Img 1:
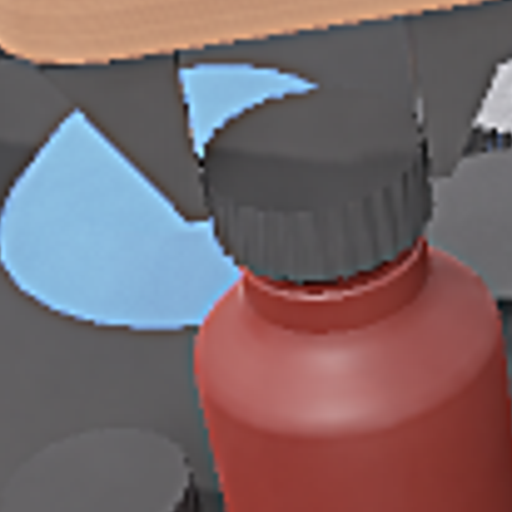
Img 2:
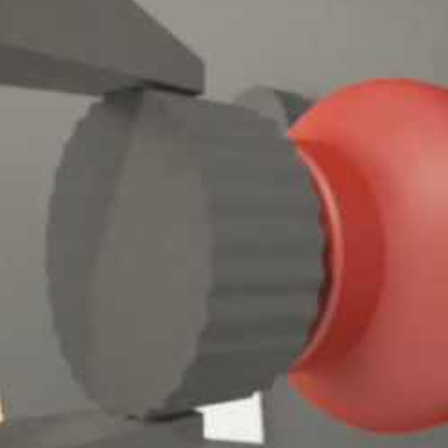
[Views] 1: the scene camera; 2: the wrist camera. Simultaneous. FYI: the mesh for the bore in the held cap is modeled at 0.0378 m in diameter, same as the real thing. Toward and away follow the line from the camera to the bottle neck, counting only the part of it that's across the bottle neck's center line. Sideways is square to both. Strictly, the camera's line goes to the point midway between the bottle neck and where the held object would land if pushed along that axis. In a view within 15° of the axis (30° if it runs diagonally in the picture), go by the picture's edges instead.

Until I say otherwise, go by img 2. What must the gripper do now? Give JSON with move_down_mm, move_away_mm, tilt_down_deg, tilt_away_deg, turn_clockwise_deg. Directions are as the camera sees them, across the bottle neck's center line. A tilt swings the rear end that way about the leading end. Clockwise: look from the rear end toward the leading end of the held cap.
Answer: {"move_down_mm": 0.4, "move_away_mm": 0.4, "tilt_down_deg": 0, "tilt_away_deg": 0, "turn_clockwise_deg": 0}
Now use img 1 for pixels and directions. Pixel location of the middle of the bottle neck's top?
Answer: (331, 239)
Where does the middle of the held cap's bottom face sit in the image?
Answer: (324, 215)
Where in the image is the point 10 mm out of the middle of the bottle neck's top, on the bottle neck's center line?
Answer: (324, 199)
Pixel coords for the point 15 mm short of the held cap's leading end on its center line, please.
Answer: (313, 154)
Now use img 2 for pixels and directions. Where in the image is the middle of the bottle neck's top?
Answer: (252, 255)
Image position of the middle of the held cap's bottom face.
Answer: (221, 253)
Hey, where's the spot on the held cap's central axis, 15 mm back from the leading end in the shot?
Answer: (127, 253)
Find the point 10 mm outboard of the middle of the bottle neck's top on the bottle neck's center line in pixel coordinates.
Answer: (195, 256)
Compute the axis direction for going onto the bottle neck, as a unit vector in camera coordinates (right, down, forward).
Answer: [0.72, 0.00, 0.70]
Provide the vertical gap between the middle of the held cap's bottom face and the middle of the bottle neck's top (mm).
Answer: 6 mm
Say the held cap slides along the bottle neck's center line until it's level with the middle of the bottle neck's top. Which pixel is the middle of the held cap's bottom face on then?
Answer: (253, 253)
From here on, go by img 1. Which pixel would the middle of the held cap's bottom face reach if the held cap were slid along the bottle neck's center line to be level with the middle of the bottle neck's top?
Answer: (329, 238)
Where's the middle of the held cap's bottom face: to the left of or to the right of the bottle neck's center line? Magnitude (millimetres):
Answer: 0 mm
